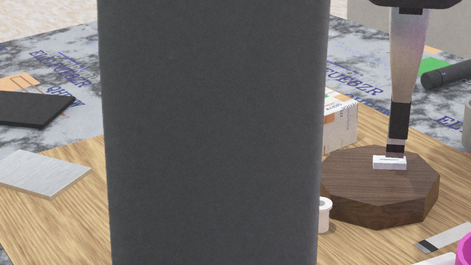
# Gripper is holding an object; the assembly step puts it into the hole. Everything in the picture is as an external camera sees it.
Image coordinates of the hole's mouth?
(389, 159)

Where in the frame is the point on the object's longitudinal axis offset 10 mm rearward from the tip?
(395, 144)

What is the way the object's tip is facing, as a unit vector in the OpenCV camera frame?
[-0.01, 0.92, 0.40]

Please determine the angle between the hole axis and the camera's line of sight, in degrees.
62°

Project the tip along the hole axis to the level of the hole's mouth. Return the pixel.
(393, 165)

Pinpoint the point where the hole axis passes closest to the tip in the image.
(390, 151)

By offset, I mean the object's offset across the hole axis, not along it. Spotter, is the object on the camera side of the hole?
Yes

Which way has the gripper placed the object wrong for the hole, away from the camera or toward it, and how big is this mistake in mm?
Toward the camera, 8 mm.

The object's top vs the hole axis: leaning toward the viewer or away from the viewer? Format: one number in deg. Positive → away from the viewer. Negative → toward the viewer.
3

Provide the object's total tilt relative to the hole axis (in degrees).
4°
